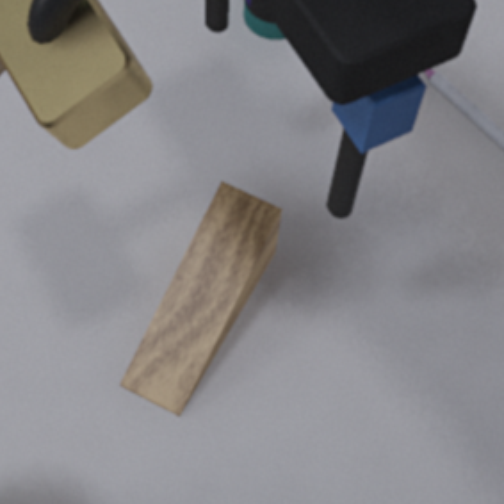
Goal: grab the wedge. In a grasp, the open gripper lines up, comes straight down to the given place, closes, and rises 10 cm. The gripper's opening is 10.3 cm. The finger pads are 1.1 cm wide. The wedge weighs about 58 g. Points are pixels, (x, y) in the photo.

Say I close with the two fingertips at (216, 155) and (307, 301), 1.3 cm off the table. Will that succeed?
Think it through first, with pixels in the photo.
Way in: clear.
The fingers overlap it by 3.3 cm from their tips.
They meet a corner or a slope.
That's too steep for friction to hold.
Answer: No.
